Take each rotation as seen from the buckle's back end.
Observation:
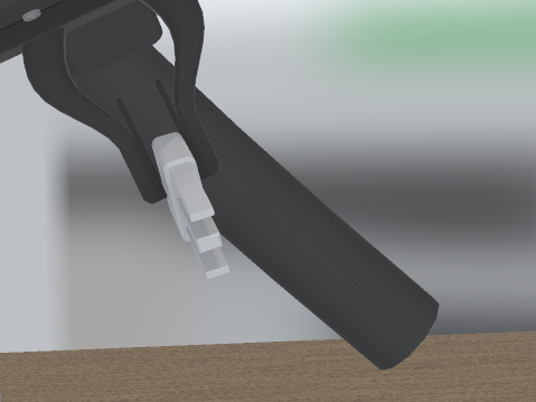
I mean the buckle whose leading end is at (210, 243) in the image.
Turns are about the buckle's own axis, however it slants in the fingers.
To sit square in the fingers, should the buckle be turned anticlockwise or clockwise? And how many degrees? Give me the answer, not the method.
clockwise, 9°
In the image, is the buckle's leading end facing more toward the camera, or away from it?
toward
